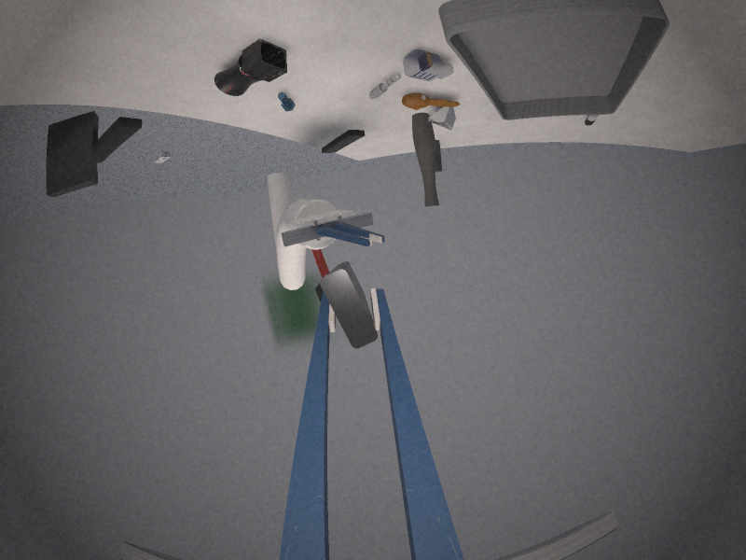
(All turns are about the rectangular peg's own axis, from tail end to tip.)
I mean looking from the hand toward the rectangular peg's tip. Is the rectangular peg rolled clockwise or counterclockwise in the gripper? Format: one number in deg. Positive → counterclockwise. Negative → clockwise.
24
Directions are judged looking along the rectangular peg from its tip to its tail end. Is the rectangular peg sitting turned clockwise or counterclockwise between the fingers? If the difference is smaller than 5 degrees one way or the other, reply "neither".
Clockwise
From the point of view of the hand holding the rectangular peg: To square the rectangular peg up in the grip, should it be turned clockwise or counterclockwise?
Clockwise
